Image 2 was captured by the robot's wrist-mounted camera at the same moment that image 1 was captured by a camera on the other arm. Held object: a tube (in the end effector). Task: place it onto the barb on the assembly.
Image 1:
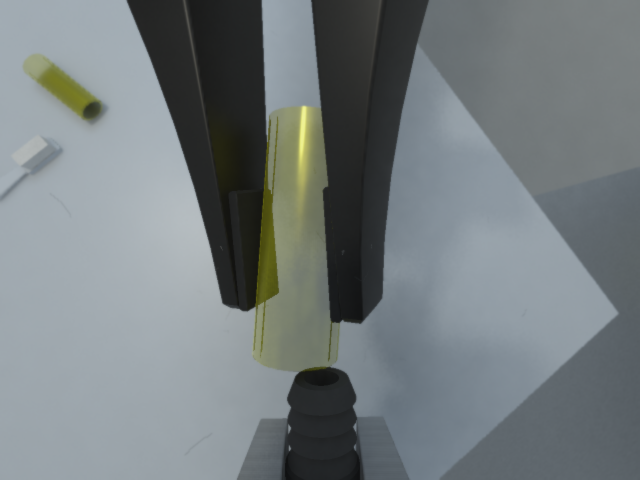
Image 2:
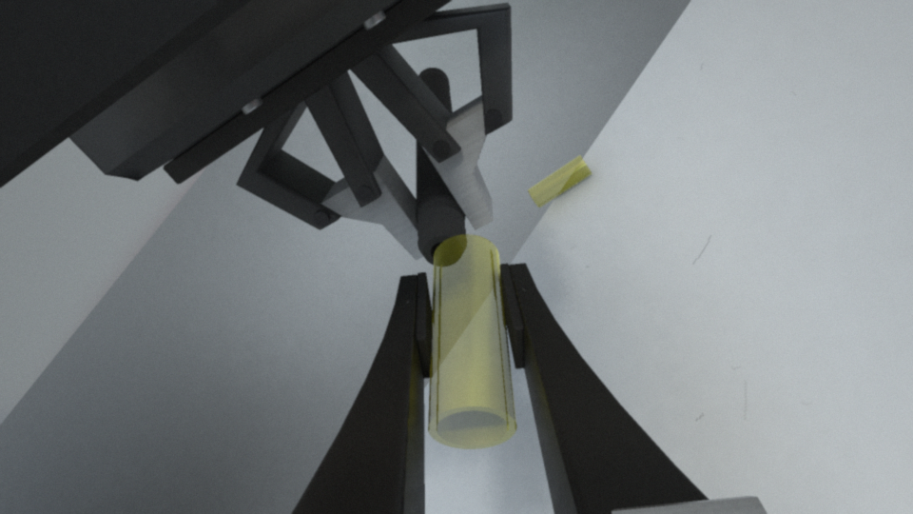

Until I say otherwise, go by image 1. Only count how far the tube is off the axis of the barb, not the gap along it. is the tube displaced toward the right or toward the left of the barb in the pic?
toward the left
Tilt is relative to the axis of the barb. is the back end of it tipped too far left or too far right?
right
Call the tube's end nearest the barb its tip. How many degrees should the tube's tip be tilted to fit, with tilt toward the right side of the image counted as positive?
5°
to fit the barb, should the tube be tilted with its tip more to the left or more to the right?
right
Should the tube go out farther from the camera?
No
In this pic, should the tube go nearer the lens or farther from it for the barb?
Nearer
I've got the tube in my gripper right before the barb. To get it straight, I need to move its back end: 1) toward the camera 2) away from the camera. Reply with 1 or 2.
1
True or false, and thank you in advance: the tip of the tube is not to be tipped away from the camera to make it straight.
False
